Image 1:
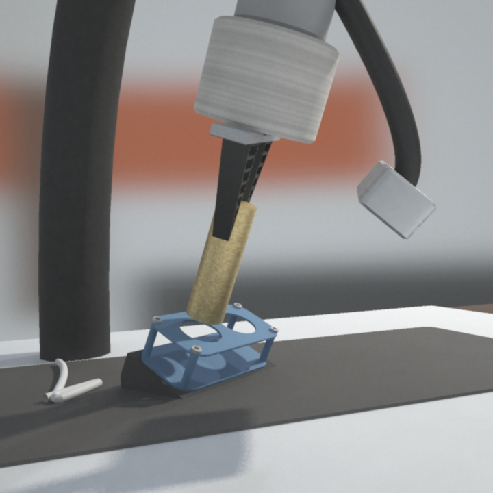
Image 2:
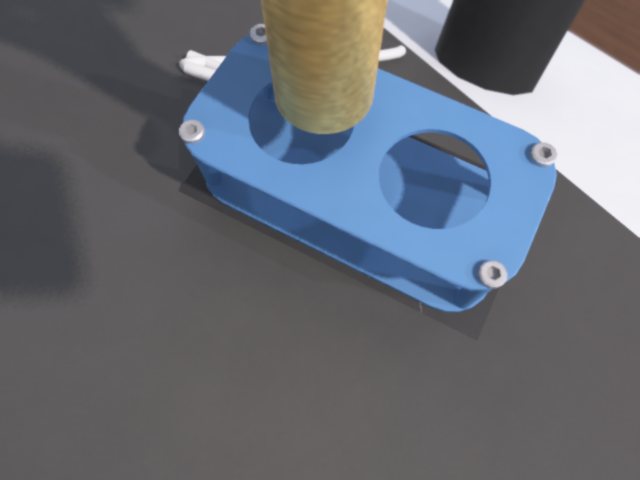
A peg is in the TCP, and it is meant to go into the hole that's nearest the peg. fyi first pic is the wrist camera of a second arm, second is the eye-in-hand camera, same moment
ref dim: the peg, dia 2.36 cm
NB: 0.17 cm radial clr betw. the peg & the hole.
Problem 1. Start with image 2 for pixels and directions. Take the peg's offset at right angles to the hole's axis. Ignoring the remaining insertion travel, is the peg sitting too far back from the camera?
Yes.

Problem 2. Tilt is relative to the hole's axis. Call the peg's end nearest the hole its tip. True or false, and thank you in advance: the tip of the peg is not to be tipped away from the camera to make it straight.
False

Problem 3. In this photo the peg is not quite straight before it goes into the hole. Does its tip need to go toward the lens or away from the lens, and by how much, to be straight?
Away from the lens, 2.7°

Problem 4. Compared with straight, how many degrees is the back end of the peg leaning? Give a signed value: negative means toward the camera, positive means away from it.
+2.7°

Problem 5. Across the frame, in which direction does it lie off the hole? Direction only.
right

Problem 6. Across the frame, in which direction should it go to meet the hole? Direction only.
left

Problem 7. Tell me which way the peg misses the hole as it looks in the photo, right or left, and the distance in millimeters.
Right, 5.7 millimeters
